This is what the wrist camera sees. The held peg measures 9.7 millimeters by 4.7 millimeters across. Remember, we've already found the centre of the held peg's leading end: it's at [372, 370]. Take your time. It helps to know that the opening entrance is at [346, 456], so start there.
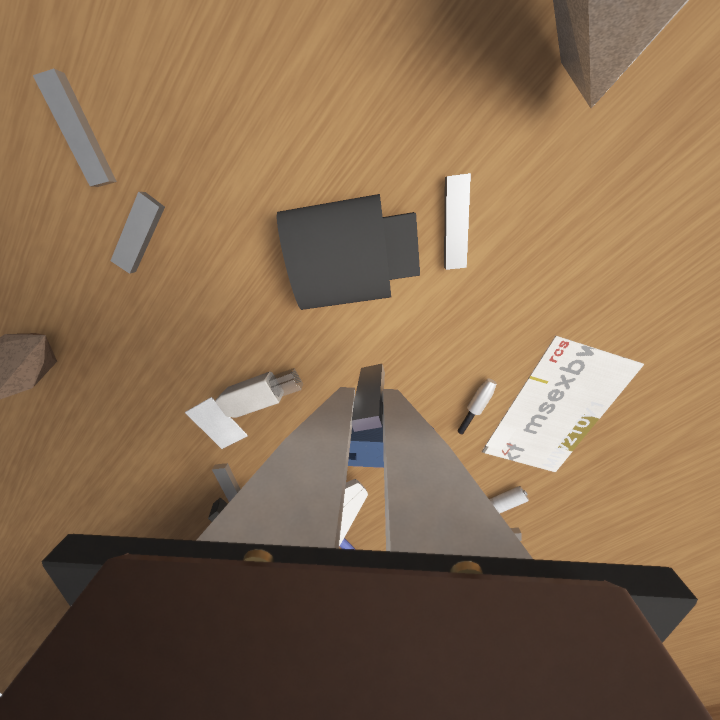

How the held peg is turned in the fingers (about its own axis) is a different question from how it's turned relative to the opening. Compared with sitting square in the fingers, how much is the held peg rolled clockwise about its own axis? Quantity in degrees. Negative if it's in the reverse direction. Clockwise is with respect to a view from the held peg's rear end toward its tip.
-17
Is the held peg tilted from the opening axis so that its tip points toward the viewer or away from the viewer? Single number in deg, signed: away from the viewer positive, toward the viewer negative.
0
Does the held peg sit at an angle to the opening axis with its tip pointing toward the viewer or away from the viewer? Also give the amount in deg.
0°
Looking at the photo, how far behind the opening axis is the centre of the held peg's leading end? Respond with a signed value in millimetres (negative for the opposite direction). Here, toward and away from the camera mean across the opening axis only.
-69.1
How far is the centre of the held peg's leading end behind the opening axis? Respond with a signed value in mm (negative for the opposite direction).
-69.1
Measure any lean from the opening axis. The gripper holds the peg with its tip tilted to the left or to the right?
The tip is tilted to the right.
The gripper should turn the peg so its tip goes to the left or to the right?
So the tip goes to the left.
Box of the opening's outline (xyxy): [338, 452, 355, 460]
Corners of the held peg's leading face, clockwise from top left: [360, 367], [382, 363], [384, 372], [363, 376]
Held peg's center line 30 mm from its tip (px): [368, 409]
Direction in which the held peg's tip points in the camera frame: [0.09, -0.45, 0.89]
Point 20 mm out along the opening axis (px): [343, 483]
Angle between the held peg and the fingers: 3°
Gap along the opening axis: 18.0 mm
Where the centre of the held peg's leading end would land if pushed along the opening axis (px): [373, 353]
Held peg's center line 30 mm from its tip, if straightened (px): [372, 409]
